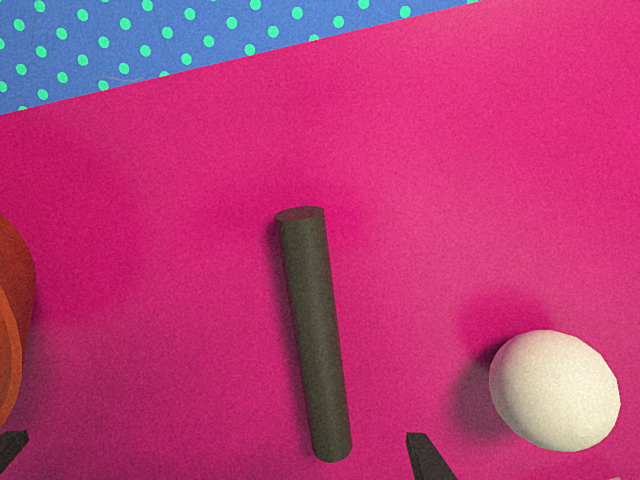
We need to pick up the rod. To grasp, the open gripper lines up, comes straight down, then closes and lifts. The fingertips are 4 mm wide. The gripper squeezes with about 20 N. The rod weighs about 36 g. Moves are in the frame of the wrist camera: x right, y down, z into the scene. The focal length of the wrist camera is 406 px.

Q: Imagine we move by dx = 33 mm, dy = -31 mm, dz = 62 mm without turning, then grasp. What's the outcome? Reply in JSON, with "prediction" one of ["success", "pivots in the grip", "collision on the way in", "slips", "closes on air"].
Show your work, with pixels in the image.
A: Open fingertips: (205, 296) and (450, 297)
Their height above the table: 9 mm
Way in: clear.
The fingers overlap it by 11 mm from their tips.
Width at the pads: 20 mm
Once gripped, the pads press on it head-on.
Weight: about 36 g
Center of mass: (317, 341), 23 mm horizontally from the middle of where it's gripped
The pads can hold that.
Answer: {"prediction": "success"}
